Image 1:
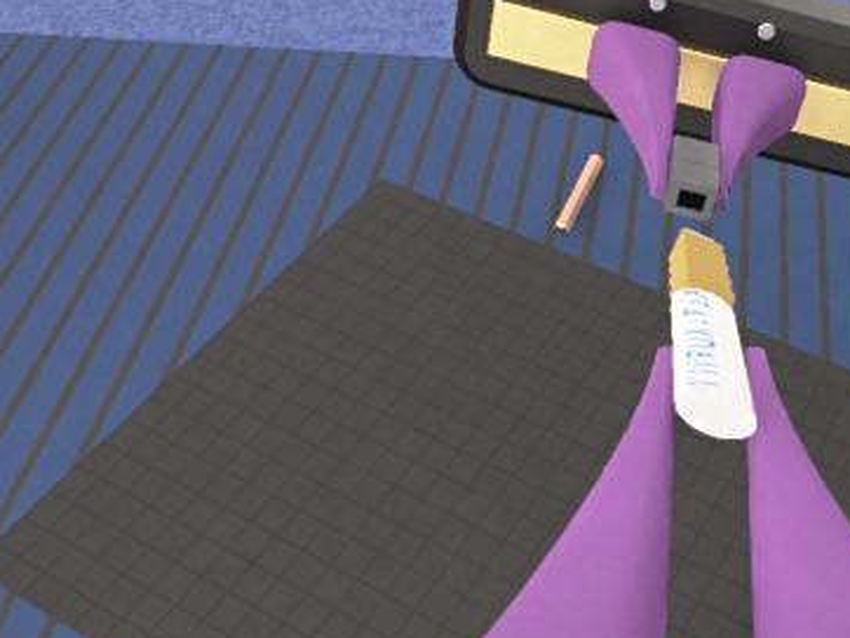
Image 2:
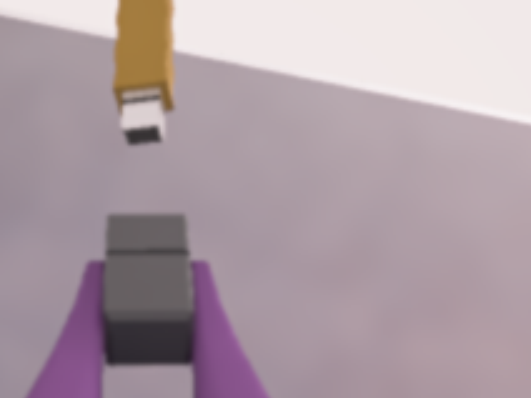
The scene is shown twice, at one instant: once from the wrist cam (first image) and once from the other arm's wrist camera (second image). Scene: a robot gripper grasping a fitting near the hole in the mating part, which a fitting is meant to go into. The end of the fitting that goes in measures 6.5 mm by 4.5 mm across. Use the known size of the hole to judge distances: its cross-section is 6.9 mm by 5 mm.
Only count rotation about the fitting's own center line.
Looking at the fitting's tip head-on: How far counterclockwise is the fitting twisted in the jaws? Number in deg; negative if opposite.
25.0

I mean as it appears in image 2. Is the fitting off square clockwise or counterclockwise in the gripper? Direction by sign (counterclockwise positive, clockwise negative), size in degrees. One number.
25.0

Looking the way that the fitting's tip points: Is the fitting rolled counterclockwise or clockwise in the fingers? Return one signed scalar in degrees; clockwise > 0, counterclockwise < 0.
25.0

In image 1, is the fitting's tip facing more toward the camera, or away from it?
away
